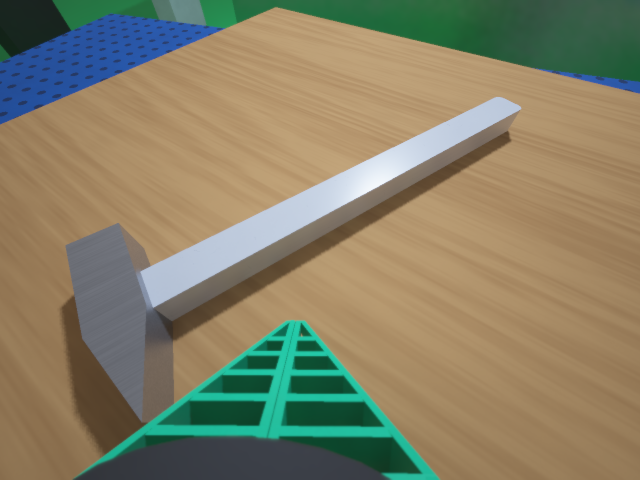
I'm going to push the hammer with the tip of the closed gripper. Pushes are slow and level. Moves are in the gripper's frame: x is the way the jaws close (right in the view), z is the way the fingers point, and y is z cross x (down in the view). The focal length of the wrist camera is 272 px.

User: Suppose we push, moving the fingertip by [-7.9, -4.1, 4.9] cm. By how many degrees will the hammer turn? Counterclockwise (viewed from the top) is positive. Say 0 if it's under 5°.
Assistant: 63
